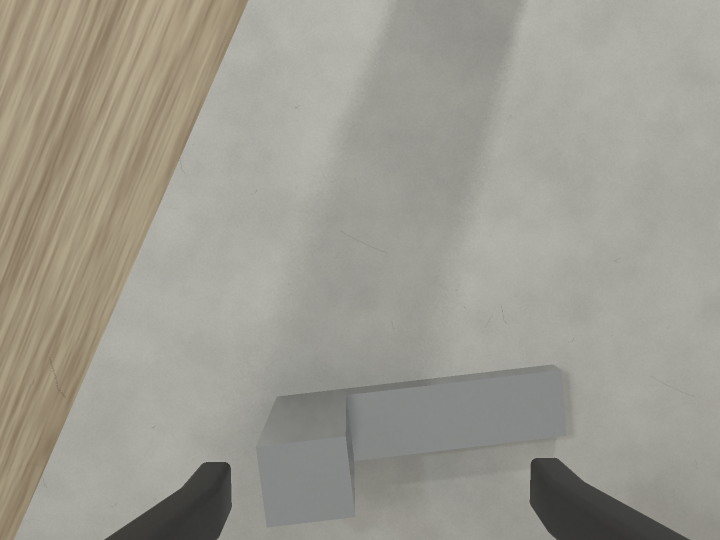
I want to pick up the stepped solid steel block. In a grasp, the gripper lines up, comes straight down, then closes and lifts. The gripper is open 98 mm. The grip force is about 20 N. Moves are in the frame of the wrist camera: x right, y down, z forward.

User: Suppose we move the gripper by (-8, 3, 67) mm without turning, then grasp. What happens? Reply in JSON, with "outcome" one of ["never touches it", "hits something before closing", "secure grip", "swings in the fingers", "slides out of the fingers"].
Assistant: {"outcome": "secure grip"}
